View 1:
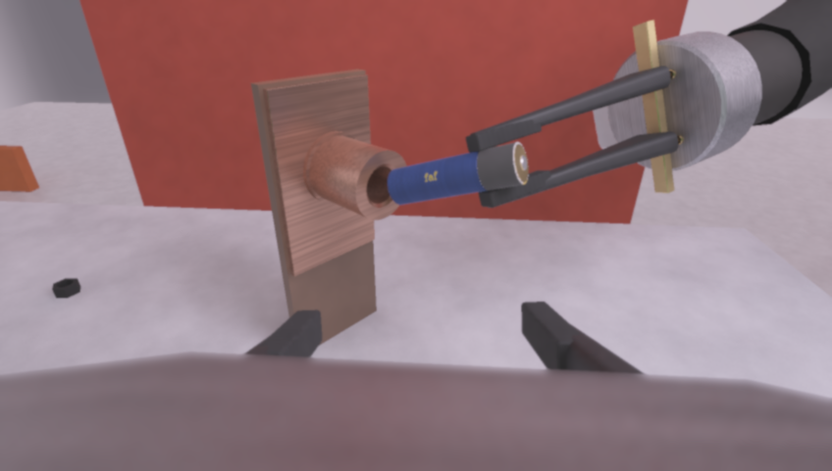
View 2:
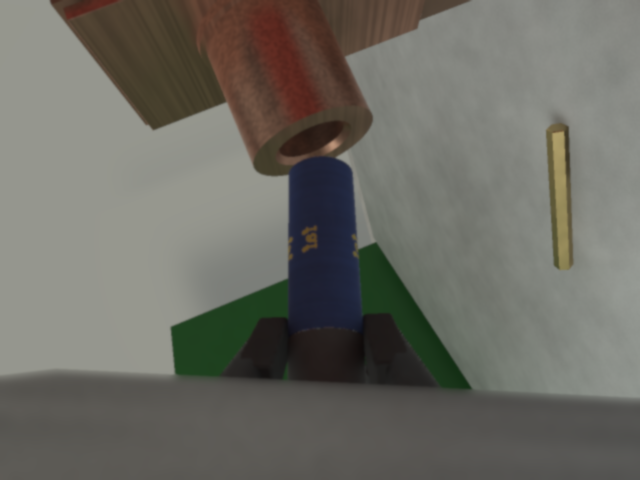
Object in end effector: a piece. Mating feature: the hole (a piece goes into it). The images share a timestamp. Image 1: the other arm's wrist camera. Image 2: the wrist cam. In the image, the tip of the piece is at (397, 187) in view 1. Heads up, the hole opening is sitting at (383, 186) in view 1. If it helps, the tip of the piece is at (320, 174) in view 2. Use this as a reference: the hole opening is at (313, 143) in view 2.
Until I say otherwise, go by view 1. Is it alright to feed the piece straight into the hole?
No. Tilt the piece's tail end 25° down in the image and 4° toward the camera, pivoting on its leading end. Move the piece 2.1 mm down in the image. Then guide it straight in.
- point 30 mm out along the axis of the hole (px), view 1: (426, 202)
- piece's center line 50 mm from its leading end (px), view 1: (489, 169)
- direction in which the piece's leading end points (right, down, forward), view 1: [-0.84, 0.09, 0.54]
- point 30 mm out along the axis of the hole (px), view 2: (355, 237)
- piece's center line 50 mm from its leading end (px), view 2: (326, 347)
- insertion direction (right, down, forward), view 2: [-0.38, -0.90, 0.21]
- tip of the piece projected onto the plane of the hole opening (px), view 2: (307, 145)
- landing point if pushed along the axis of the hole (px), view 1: (384, 182)

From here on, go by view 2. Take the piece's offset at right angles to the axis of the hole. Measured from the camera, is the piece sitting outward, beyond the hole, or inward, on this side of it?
Inward
